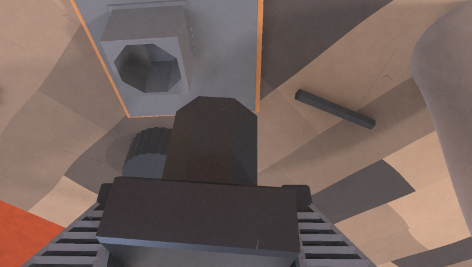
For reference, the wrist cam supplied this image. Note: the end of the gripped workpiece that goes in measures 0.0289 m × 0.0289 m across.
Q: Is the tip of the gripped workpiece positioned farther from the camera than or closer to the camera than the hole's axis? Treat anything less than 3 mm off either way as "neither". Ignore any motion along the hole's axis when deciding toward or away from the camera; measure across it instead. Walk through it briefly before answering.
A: Tip at (216, 122), hole at (148, 70)
Gap along the axis ≈ 36.4 mm
Pushed straight in, it lands at (218, 59)
Its miss has a component of 22.1 px closer to the camera
Scale that way ≈ 1.69 px/mm
Offset = 22.1 / 1.69 = 13.1 mm
Answer: Closer
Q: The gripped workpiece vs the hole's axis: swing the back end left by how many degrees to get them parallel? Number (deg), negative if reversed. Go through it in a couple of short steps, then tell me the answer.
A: Tip at (216, 122)
30 mm back along its center line: (208, 197)
If it were straight, that would be at (215, 197)
The difference has a component of 6.1 px left
At about 3.18 px/mm, that's 6.1 / 3.18 = 1.9 mm
Its back end leans asin(1.9 / 30) = 4° that way, so its tip points right
Answer: -4
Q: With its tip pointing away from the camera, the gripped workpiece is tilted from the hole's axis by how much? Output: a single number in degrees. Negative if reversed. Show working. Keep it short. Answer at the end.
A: If it were straight, the gripped workpiece would be seen about 51° from end-on
It's seen about 52° from end-on
Its back end leans 52 - 51 = 1° farther from the camera, so its tip points closer to the camera
Answer: -1
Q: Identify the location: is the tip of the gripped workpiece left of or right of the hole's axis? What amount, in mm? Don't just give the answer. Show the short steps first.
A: Tip at (216, 122), hole at (148, 70)
Gap along the axis ≈ 36.4 mm
Pushed straight in, it lands at (218, 59)
Its miss has a component of 67.6 px right
Scale that way ≈ 2.21 px/mm
Offset = 67.6 / 2.21 = 30.6 mm
Answer: 30.6 mm right
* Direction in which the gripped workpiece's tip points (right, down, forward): [0.08, -0.79, 0.61]
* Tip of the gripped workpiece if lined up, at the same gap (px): (133, 132)
